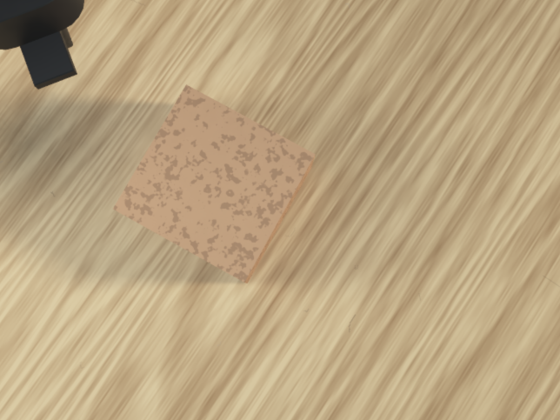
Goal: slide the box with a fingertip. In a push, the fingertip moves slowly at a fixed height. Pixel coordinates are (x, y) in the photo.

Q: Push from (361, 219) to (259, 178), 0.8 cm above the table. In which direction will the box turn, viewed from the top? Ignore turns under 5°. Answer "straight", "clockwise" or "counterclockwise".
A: counterclockwise
